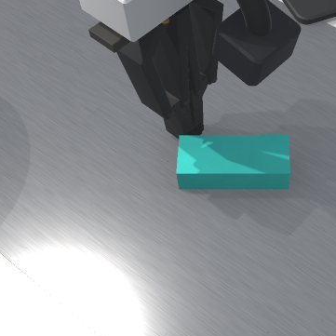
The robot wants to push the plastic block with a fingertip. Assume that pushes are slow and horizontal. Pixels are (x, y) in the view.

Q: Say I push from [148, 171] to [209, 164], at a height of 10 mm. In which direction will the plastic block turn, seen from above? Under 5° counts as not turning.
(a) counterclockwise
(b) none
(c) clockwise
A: b
